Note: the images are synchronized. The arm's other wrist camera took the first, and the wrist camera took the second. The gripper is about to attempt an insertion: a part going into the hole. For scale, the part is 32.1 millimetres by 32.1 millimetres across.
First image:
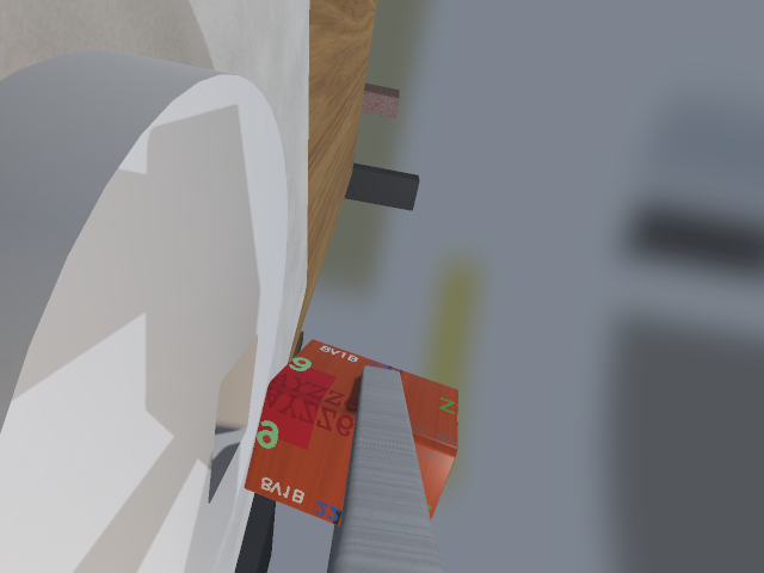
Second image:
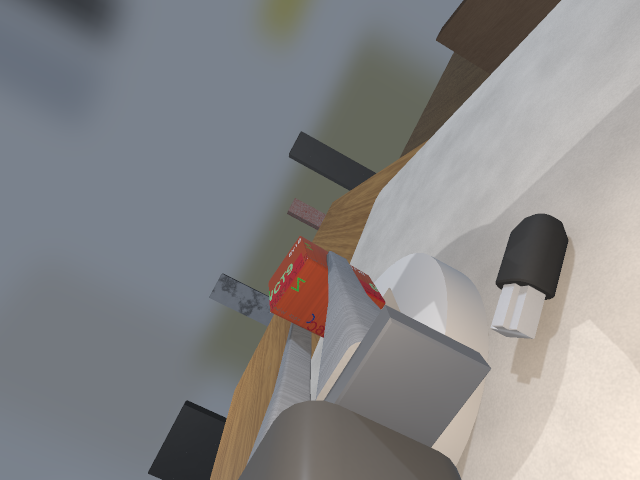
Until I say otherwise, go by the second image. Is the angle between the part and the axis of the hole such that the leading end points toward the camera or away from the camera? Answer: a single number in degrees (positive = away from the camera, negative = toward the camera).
13
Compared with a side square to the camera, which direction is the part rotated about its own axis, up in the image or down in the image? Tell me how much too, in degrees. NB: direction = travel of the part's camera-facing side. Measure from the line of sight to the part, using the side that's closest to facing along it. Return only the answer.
20 deg down
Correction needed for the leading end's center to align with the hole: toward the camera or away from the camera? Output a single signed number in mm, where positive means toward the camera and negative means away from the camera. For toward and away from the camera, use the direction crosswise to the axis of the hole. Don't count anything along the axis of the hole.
4.5
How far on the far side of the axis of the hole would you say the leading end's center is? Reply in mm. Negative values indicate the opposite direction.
4.5
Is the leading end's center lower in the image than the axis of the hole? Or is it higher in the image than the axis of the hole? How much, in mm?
1.7 mm higher
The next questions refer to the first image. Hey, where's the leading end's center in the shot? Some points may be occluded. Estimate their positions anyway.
(281, 407)
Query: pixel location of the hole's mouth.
(235, 410)
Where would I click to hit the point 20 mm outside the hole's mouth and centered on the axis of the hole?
(309, 421)
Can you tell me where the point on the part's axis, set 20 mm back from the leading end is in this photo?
(348, 431)
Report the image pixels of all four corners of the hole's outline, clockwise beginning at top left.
(258, 331), (247, 428), (207, 508), (219, 384)
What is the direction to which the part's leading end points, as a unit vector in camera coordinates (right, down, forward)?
[-0.94, -0.31, 0.11]
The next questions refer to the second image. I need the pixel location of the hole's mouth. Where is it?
(378, 324)
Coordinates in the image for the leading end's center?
(358, 310)
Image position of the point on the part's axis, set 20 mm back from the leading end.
(328, 294)
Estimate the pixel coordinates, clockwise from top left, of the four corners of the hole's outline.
(389, 286), (401, 313), (365, 367), (359, 332)
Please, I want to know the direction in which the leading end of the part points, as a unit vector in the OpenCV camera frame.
[0.81, 0.48, 0.32]
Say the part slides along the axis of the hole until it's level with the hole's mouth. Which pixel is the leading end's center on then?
(377, 320)
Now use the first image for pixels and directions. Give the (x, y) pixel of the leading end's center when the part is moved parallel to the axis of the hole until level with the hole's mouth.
(241, 401)
